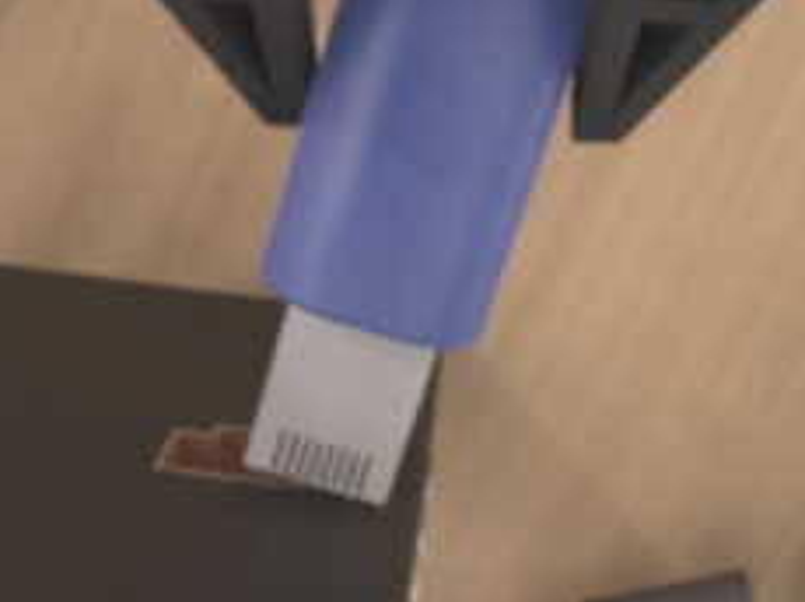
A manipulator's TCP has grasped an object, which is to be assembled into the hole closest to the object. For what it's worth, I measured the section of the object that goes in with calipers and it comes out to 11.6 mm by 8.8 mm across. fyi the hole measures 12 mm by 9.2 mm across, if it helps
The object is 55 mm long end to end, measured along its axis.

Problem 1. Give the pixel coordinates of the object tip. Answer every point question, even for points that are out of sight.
(318, 469)
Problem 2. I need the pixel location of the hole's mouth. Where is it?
(237, 458)
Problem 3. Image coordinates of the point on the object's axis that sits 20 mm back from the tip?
(388, 244)
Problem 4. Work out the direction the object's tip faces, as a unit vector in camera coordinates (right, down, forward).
[-0.30, 0.91, 0.29]
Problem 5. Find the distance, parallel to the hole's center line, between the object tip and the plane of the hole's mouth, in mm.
1.3 mm
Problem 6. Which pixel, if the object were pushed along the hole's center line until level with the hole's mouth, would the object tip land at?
(316, 482)
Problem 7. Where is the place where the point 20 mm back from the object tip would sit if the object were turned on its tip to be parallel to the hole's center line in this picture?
(338, 233)
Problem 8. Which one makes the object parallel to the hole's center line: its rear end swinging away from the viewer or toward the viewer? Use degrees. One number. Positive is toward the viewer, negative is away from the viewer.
-1
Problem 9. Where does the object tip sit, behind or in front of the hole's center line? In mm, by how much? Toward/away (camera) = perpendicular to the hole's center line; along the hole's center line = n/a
3.4 mm in front
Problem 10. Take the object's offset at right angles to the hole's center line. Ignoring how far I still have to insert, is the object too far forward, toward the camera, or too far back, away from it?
It's too far forward.
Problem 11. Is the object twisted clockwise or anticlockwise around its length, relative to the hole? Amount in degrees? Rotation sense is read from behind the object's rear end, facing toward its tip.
2° anticlockwise
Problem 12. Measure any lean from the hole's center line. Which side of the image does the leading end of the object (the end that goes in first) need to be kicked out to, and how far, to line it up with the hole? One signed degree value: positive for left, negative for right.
-11°
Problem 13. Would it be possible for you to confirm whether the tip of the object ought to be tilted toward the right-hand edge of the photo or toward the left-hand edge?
It ought to be tilted toward the right-hand edge.
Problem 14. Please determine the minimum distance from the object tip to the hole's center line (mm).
7.5
